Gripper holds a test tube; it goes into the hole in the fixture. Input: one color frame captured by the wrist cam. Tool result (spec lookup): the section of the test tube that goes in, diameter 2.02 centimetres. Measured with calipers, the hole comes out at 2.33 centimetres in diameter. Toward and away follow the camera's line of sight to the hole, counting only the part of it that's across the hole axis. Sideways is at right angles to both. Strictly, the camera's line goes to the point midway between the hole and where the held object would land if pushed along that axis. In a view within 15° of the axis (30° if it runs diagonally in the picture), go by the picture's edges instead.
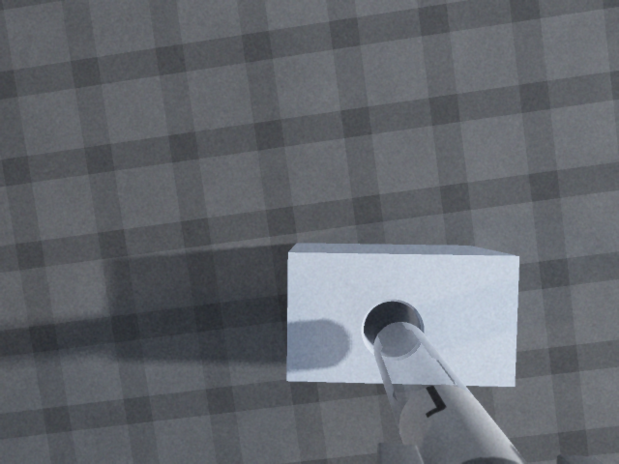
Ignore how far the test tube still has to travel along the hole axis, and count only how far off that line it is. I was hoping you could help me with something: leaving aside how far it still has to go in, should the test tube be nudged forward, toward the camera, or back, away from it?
forward
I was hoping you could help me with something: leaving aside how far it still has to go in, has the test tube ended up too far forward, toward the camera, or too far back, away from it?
back
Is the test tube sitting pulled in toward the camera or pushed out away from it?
Pushed out away from the camera, 2.5 mm.
